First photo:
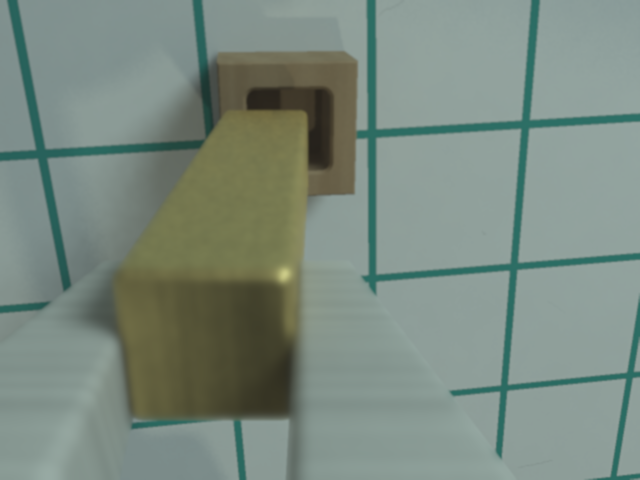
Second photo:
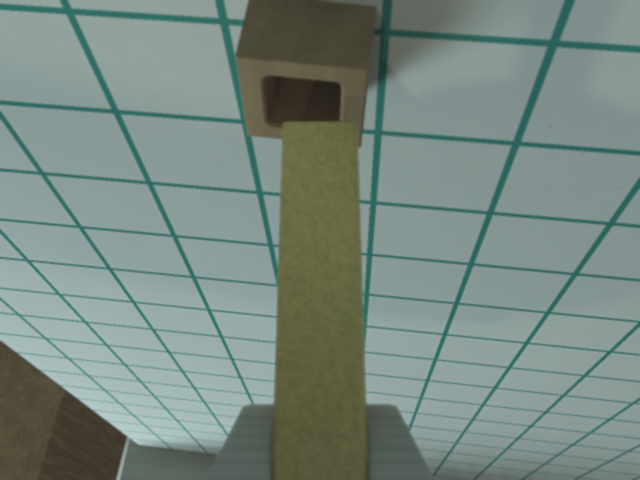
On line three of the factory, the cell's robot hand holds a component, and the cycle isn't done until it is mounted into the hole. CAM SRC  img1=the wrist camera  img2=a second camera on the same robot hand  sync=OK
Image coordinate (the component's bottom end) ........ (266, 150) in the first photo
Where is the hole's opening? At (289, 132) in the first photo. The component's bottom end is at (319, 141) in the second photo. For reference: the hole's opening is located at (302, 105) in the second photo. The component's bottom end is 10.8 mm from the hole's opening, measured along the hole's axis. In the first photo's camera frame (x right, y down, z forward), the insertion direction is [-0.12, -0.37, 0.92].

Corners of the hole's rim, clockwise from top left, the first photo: (245, 90), (331, 89), (330, 171), (248, 173)
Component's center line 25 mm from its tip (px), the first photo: (256, 186)
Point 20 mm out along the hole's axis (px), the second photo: (291, 174)
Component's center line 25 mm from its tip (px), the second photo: (319, 236)
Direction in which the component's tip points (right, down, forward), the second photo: [0.00, -0.89, 0.46]
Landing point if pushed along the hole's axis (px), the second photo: (325, 104)
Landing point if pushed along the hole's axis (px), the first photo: (264, 138)
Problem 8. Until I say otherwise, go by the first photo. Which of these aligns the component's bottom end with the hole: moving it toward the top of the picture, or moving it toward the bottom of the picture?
Up
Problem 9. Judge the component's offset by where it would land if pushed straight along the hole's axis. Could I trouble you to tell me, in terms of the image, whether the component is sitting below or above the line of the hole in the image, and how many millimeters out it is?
Below, 1 mm
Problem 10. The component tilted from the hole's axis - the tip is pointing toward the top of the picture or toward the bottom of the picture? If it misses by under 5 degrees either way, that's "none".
none
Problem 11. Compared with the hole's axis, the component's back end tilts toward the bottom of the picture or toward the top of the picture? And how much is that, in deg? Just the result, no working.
0 degrees
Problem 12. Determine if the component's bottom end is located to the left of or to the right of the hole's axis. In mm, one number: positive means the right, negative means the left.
-6
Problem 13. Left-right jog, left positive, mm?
-6 mm
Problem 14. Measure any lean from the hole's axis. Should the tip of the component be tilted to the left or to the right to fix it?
The tip should be tilted to the left.
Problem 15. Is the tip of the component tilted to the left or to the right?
The tip is tilted to the right.
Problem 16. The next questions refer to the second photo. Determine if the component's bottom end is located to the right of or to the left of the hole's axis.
Right
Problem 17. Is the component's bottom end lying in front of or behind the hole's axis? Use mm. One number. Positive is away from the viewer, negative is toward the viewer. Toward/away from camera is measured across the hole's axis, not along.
-2
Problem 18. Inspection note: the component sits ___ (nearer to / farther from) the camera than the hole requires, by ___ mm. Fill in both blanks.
Nearer to, 2 mm
